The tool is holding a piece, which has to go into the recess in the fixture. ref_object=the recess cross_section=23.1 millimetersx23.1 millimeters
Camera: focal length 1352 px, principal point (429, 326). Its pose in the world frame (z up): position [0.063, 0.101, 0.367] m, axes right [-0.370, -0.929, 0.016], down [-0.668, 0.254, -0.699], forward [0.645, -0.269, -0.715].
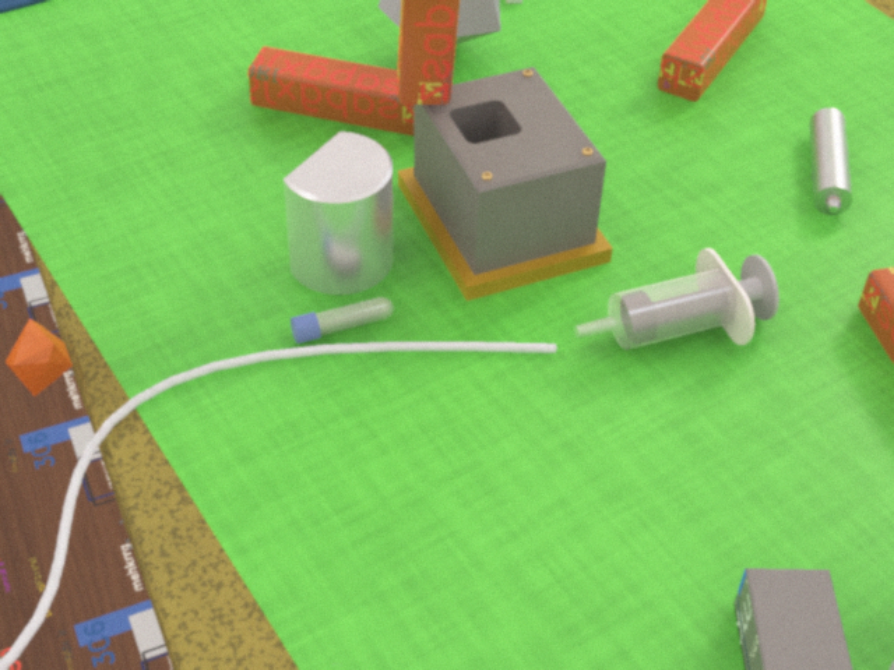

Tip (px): (423, 88)
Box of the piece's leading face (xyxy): [398, 72, 449, 105]
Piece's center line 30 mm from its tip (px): (428, 25)
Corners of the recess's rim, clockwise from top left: (446, 110), (500, 98), (524, 132), (469, 145)
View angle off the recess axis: 53.1 deg
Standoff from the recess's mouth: 2.0 mm
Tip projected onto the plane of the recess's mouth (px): (423, 93)
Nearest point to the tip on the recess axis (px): (485, 117)
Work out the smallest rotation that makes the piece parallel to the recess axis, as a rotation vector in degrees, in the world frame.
[-2, 3, 0]
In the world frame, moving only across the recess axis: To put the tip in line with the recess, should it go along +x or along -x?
-x
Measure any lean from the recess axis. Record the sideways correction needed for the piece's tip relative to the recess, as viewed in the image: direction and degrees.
Right, 2.7°
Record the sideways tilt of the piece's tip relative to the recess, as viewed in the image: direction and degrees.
Left, 2.7°
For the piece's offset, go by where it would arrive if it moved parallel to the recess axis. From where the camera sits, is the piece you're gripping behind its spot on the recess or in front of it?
Behind
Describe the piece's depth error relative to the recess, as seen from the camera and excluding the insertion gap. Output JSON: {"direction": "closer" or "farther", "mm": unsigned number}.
{"direction": "farther", "mm": 17.0}
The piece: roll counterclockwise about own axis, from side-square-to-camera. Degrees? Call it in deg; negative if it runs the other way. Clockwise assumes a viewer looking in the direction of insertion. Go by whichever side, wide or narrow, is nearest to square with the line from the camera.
4.7
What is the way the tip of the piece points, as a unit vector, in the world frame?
[0.05, 0.03, -1.00]
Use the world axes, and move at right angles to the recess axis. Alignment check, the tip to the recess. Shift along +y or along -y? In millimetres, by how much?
-y, 15.5 mm
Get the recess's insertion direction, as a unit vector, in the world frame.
[0.00, 0.00, -1.00]
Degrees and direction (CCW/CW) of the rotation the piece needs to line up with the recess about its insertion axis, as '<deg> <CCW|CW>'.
19.4 CCW
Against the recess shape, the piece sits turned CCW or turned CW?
CW
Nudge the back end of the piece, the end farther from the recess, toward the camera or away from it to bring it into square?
Away from it
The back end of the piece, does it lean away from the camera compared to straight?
No
